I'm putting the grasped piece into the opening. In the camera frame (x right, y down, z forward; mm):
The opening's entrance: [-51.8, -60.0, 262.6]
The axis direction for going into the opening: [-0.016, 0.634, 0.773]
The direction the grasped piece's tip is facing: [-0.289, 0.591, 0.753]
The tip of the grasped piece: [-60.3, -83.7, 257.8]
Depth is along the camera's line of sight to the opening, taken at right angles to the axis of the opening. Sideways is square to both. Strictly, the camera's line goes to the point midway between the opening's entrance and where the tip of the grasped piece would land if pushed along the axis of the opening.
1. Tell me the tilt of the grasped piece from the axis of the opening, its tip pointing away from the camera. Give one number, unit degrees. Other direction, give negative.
5
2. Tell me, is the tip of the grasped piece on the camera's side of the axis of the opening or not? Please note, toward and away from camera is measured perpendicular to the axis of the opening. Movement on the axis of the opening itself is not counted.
No
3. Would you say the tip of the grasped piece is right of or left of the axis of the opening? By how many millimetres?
5 mm left
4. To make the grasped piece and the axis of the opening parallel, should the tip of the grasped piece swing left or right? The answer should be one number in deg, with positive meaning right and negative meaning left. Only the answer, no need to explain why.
15
